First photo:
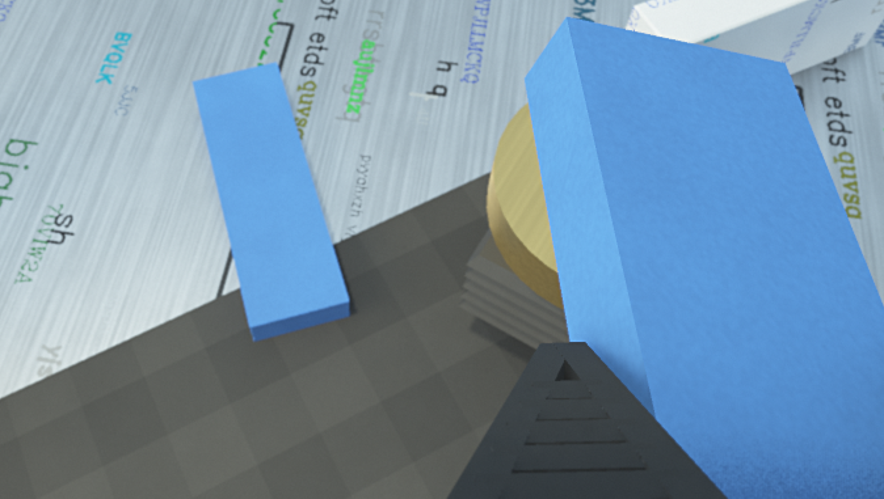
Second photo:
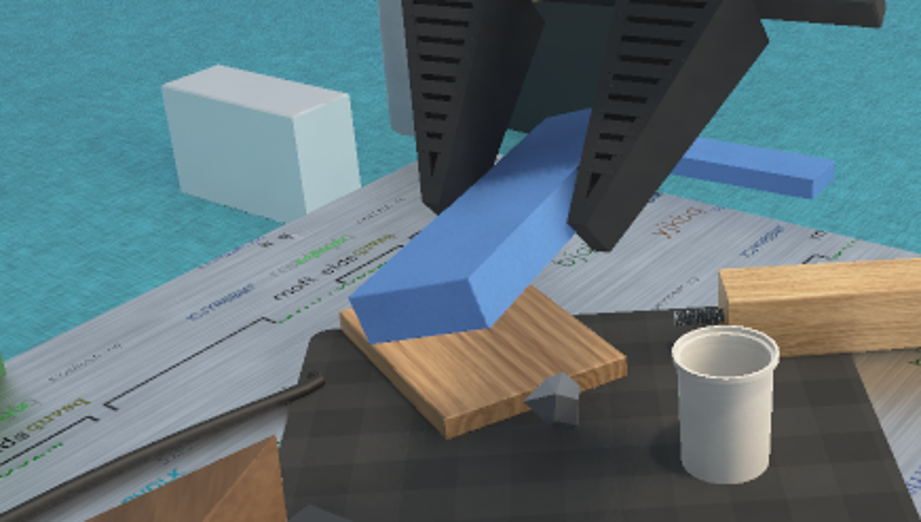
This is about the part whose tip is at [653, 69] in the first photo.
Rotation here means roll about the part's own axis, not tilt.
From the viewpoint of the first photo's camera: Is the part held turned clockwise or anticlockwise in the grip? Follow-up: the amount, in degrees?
Clockwise, 18.1°
